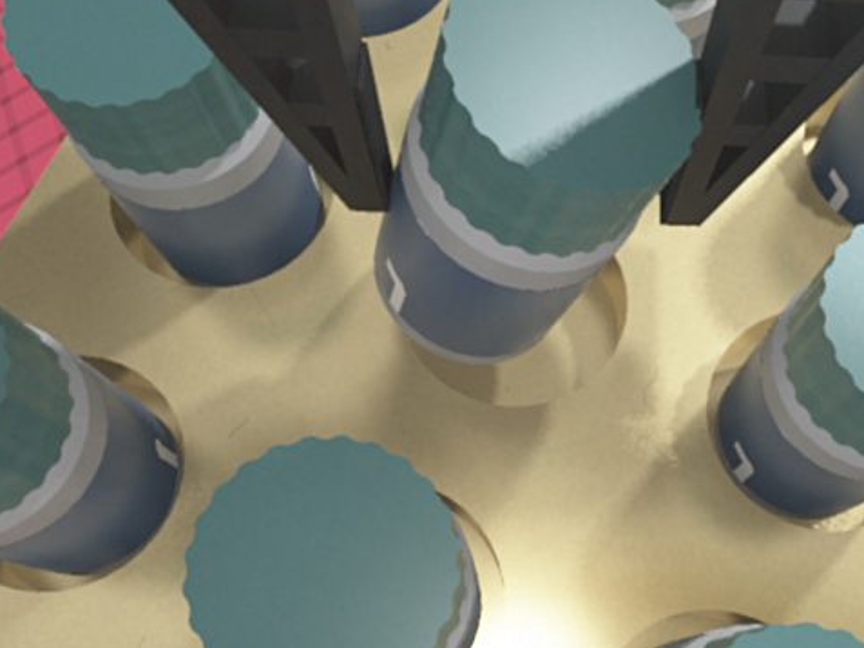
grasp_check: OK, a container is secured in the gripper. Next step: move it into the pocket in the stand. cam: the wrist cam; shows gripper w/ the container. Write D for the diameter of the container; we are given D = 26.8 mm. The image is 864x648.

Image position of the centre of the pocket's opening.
(514, 298)
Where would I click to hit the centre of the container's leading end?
(467, 278)
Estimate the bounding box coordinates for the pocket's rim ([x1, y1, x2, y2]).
[400, 198, 627, 406]
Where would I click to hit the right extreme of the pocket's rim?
(627, 294)
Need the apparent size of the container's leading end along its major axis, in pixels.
164 px
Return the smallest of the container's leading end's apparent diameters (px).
142 px
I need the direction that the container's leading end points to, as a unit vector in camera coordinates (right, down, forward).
[-0.31, 0.22, 0.93]
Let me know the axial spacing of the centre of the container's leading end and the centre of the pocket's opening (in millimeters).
4.6 mm
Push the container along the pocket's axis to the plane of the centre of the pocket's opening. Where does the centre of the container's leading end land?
(469, 293)
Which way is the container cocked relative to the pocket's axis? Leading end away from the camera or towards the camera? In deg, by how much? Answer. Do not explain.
away, 2°
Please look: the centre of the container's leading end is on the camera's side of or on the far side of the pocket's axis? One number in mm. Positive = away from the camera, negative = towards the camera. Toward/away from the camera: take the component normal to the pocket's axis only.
1.0
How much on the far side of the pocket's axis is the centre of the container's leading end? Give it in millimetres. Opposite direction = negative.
1.0
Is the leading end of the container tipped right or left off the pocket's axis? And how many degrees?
left, 16°
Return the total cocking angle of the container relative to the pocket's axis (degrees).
16°
